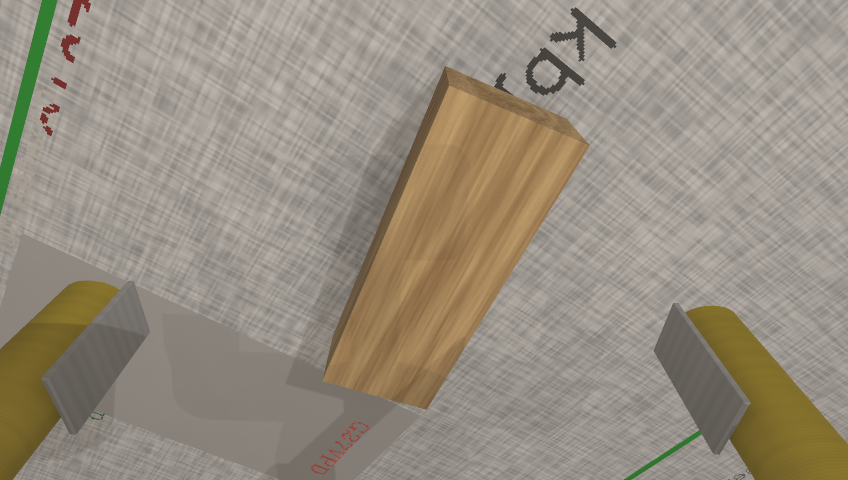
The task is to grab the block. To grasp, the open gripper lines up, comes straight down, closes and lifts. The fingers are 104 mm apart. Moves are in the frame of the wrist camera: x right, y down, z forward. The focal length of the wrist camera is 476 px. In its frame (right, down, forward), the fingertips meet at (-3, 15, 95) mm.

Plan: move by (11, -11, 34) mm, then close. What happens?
The fingers miss it, and close on air.
